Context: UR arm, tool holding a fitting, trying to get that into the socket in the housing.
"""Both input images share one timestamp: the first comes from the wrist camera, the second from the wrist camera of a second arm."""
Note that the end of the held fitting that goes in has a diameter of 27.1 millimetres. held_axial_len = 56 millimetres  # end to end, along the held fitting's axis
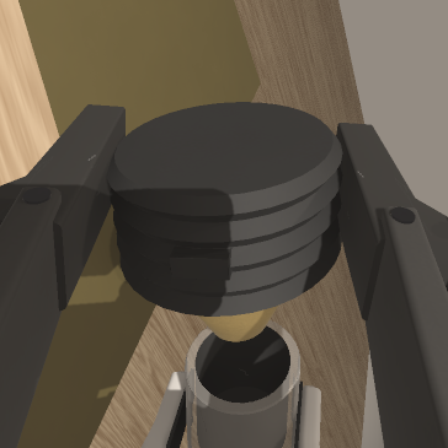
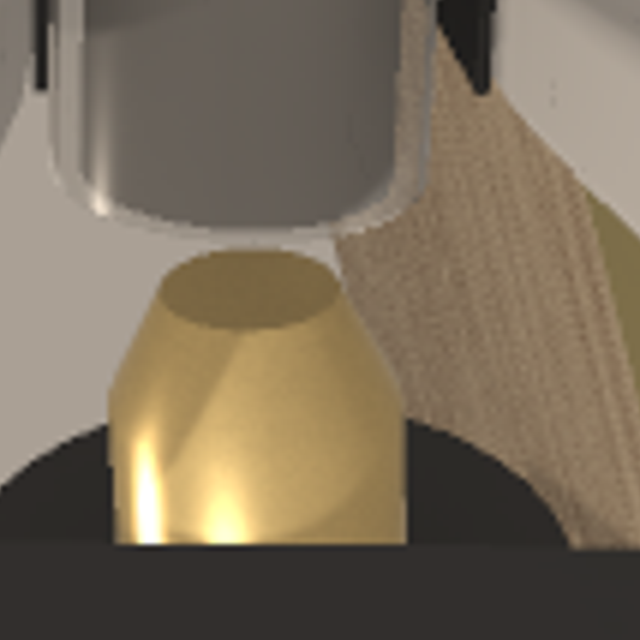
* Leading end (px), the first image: (239, 318)
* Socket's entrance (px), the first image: (243, 358)
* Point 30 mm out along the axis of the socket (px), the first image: (244, 274)
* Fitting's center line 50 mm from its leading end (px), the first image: (227, 160)
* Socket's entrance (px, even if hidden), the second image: (236, 167)
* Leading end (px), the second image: (249, 287)
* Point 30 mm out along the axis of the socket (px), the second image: (227, 472)
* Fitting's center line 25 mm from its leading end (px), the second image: (260, 527)
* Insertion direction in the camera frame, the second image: [0.00, -0.97, -0.25]
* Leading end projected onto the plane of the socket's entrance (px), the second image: (253, 158)
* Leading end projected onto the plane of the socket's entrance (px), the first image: (238, 351)

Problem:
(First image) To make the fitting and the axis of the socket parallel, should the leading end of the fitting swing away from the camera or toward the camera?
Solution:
Away

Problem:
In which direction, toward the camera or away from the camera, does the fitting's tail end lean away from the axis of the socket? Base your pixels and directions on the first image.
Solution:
Away

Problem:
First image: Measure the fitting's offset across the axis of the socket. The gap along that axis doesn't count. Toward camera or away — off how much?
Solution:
2.4 mm away from the camera.

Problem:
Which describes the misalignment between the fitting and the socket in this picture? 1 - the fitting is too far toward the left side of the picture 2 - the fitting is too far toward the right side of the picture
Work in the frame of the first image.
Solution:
1

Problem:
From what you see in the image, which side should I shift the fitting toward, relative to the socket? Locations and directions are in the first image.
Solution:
The right

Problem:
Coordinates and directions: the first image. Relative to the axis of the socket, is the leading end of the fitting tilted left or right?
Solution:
Right

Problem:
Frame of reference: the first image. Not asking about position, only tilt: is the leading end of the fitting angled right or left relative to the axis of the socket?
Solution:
Right
